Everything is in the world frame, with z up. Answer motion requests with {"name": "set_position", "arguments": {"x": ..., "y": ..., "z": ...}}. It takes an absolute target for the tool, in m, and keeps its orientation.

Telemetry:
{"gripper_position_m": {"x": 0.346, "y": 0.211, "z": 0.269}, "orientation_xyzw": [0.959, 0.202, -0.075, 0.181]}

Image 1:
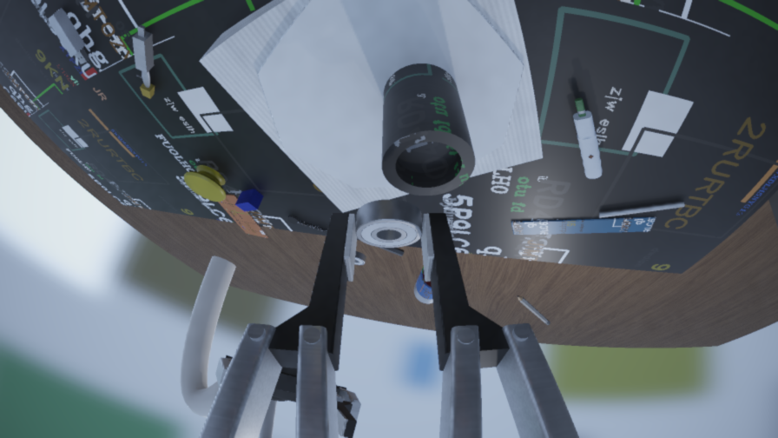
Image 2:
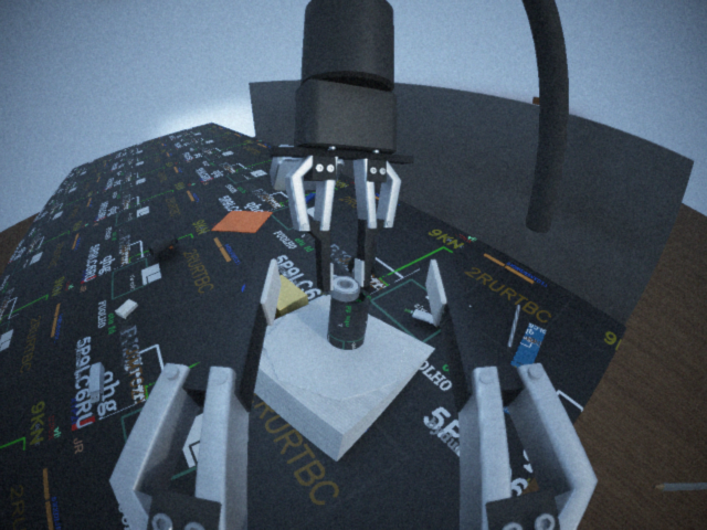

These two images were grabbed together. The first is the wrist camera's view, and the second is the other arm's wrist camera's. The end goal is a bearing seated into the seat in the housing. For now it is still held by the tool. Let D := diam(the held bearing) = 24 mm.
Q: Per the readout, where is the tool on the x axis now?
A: 0.346

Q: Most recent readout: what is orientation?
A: [0.959, 0.202, -0.075, 0.181]
